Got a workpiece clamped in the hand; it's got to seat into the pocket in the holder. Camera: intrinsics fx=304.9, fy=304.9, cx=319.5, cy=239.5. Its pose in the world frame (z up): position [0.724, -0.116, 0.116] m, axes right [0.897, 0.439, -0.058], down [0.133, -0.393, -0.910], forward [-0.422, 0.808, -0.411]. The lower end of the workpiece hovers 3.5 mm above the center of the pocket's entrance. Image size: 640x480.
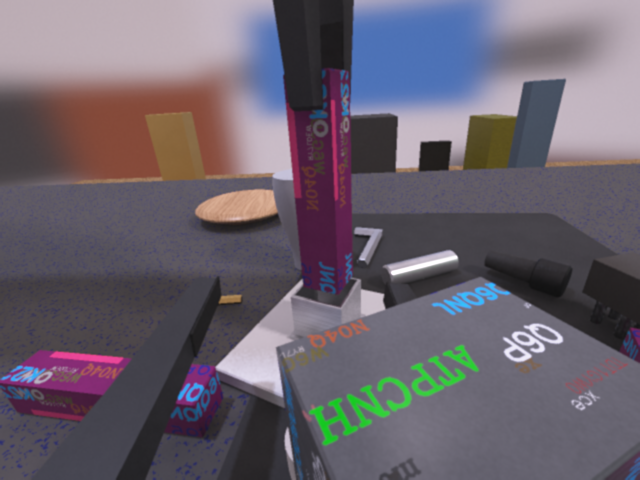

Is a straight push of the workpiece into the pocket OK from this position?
Yes. It's lined up and straight, so push it straight in.
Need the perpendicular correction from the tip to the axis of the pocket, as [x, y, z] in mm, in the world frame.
[-1.2, 0.0, 0.0]
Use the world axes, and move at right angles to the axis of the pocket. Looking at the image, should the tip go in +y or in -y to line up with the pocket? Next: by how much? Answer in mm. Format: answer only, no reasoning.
0.0 mm
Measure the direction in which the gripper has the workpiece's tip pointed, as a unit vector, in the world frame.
[0.00, 0.00, -1.00]
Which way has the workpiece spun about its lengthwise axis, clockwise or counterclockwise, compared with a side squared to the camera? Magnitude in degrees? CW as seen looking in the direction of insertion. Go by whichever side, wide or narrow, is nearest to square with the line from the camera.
26° clockwise
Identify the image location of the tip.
(328, 281)
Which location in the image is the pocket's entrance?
(326, 287)
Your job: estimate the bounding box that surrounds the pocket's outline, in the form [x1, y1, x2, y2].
[294, 271, 357, 306]
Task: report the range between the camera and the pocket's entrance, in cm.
15.2 cm
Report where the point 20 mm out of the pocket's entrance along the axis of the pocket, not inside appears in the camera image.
(324, 251)
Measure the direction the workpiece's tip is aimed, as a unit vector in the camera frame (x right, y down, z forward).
[0.06, 0.91, 0.41]
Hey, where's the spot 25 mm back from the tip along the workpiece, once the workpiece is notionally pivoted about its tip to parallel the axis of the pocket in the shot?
(326, 234)
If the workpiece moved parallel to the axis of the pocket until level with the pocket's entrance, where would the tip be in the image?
(329, 287)
